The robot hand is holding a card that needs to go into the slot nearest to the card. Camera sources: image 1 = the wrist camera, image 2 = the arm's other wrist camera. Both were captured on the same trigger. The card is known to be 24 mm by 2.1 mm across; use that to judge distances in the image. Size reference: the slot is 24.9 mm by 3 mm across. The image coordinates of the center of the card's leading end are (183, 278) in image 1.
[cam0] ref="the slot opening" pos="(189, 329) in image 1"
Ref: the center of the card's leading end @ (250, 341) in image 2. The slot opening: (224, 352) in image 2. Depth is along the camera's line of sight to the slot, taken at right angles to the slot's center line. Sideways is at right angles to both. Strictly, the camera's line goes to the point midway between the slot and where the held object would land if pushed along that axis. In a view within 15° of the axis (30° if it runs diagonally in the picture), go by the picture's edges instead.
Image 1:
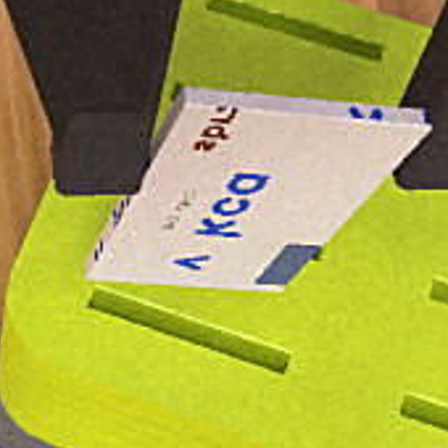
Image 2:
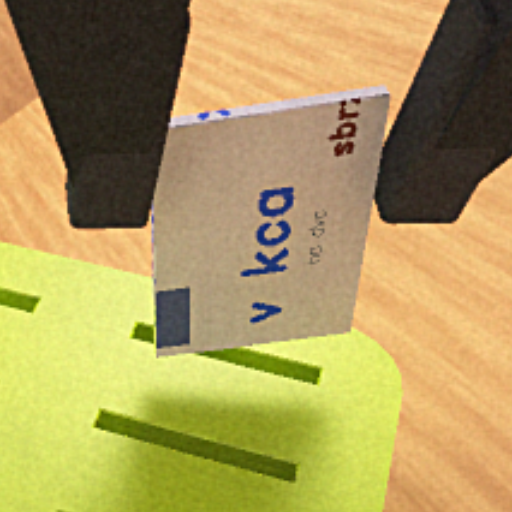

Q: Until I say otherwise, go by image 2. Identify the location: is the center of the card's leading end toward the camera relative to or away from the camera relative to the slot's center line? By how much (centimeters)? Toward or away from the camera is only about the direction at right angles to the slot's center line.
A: toward, 0.3 cm

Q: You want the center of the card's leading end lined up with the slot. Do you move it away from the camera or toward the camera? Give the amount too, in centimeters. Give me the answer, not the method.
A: away, 0.3 cm
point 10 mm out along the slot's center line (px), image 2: (239, 295)
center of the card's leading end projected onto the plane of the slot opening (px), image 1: (173, 303)
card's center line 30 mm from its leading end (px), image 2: (266, 124)
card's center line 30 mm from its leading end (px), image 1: (299, 120)
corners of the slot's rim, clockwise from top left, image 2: (137, 322), (321, 368), (317, 383), (131, 336)

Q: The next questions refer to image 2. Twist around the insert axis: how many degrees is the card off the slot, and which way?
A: 23°, counterclockwise

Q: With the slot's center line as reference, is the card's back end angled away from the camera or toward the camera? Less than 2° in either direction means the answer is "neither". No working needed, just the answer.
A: neither
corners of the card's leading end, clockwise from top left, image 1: (84, 264), (277, 277), (279, 292), (85, 280)
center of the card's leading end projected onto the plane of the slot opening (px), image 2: (242, 371)
